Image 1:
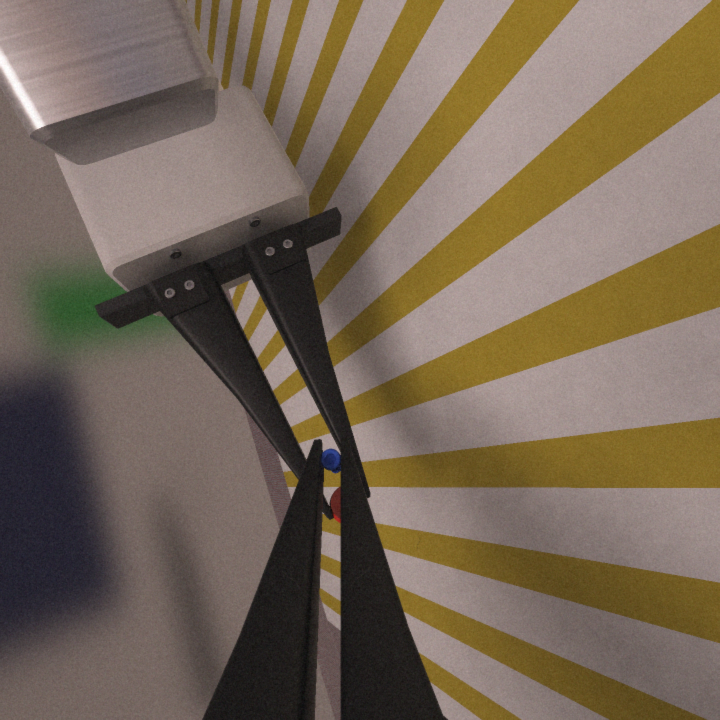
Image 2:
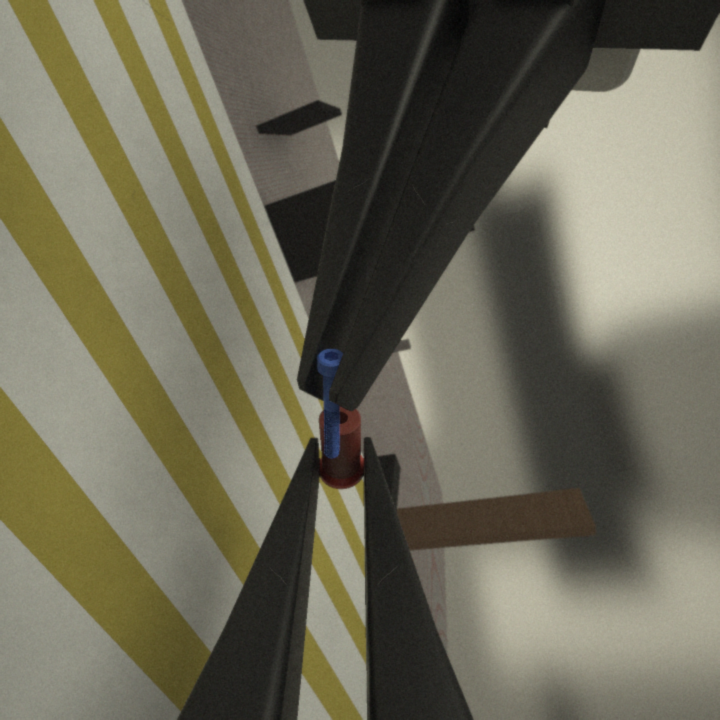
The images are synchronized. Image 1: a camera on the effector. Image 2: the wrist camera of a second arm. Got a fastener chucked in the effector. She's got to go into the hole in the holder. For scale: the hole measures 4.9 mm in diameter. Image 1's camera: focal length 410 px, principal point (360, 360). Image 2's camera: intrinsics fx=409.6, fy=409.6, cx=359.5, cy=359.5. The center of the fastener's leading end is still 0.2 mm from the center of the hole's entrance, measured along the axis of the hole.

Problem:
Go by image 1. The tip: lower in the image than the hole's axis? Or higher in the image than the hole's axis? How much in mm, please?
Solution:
12 mm higher
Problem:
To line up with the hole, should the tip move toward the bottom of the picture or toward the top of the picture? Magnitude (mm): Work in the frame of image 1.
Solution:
12 mm down
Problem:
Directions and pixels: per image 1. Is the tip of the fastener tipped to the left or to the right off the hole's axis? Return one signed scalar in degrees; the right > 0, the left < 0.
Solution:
+1
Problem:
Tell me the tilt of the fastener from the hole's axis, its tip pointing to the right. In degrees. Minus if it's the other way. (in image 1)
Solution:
+1
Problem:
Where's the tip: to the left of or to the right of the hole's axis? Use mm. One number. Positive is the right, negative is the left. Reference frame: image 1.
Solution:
-5
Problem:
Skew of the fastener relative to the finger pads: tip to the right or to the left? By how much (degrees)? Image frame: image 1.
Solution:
1° right
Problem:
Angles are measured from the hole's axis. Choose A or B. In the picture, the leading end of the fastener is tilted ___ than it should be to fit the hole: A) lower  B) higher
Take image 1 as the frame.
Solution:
B
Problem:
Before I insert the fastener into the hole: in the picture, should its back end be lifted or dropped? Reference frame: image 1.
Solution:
Lifted
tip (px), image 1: (335, 468)
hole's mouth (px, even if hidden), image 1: (347, 502)
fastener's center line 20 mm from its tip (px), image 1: (332, 463)
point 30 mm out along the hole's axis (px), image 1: (347, 497)
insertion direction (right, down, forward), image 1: [-0.02, 0.37, 0.93]
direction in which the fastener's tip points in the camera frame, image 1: [-0.01, 0.33, 0.94]
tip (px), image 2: (331, 452)
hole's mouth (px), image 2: (339, 417)
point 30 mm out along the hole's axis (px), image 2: (336, 335)
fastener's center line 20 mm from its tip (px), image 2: (331, 399)
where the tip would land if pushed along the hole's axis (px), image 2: (331, 453)
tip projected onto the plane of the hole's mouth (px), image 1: (335, 468)
